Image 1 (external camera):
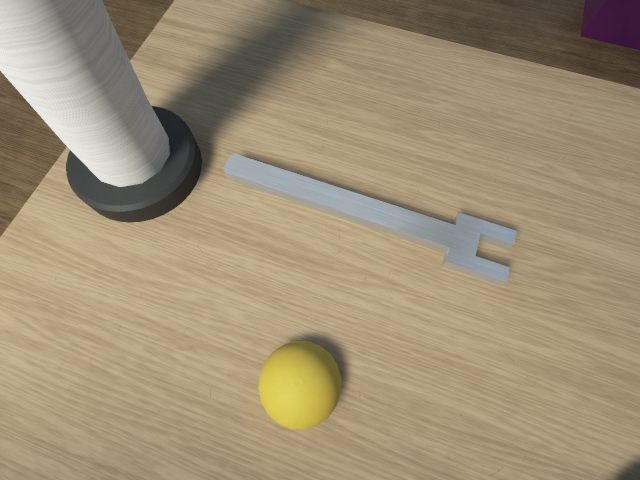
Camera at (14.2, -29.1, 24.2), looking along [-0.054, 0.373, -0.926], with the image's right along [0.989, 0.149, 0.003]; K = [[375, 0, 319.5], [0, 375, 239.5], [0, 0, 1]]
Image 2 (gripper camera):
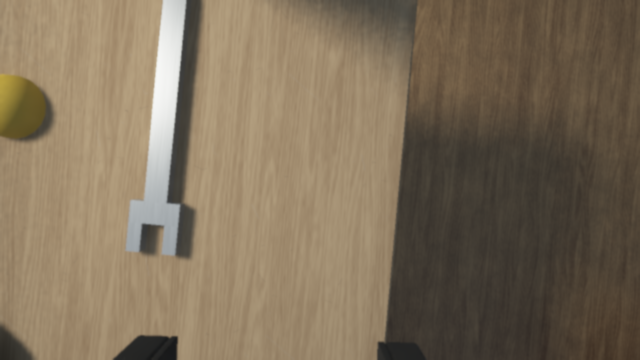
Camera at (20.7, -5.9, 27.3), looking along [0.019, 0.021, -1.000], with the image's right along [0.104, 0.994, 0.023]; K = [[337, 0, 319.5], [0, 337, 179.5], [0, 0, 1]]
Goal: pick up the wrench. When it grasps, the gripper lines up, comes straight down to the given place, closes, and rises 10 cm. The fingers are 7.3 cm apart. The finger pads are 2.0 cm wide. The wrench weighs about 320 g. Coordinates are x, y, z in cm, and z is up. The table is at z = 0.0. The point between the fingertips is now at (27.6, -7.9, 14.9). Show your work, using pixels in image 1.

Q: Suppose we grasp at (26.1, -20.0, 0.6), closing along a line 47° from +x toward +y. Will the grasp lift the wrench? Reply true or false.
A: Open fingertips: (481, 307) and (554, 240)
Their height above the table: 0.6 cm
Way in: clear.
The fingers overlap it by 0.5 cm from their tips.
They meet a corner or a slope.
That's too steep for friction to hold.
Answer: false
